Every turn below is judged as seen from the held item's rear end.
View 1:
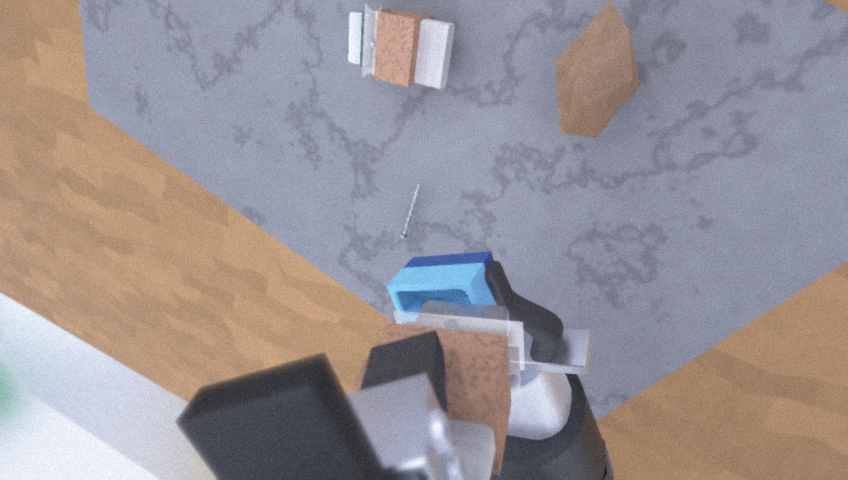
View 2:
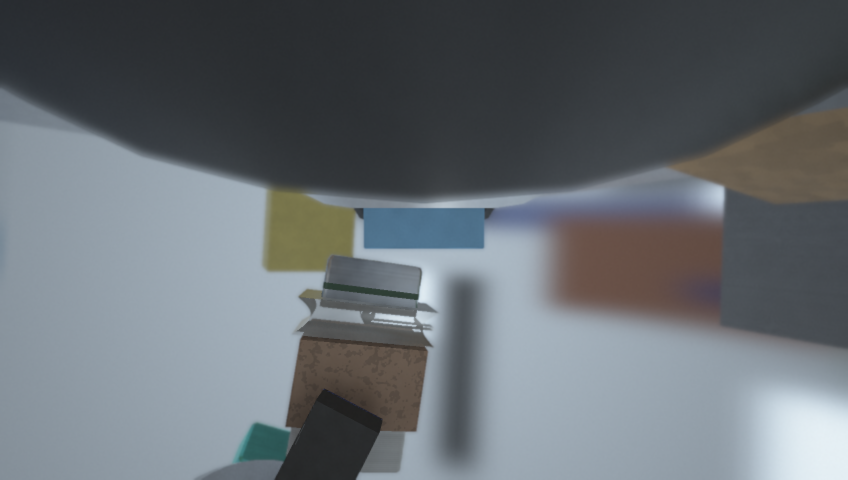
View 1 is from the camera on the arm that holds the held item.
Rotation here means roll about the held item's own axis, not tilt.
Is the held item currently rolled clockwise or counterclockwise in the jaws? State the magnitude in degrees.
Clockwise, 12°
